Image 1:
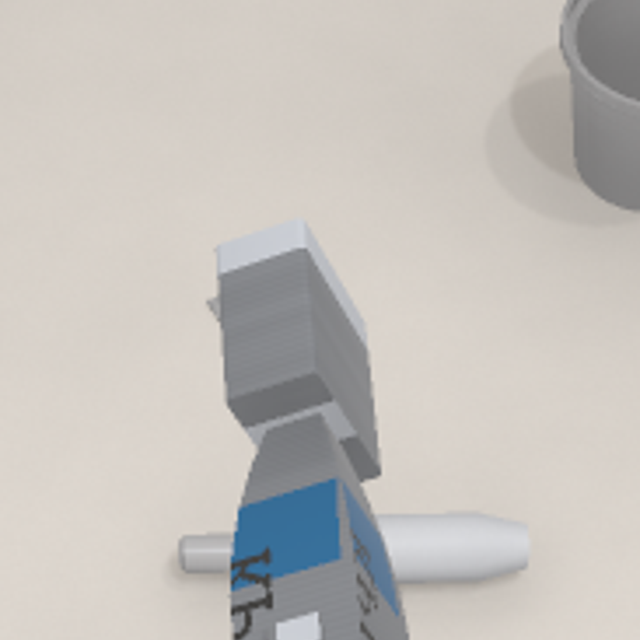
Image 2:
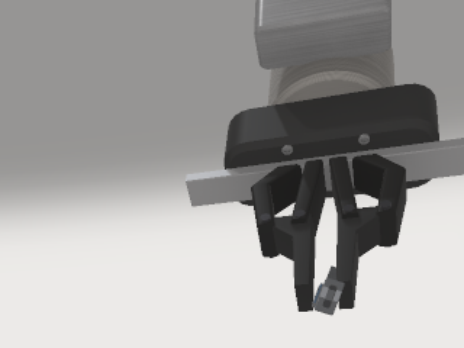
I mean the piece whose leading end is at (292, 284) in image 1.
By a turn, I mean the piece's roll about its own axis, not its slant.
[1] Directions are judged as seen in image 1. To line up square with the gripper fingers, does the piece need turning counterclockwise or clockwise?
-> Clockwise
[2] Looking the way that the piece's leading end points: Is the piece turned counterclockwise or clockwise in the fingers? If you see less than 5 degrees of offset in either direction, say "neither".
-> Counterclockwise
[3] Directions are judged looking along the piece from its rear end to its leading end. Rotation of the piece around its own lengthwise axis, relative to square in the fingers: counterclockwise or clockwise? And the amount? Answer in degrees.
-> Counterclockwise, 22 degrees
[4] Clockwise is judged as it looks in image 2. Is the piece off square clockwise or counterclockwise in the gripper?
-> Clockwise
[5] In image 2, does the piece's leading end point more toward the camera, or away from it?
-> Toward
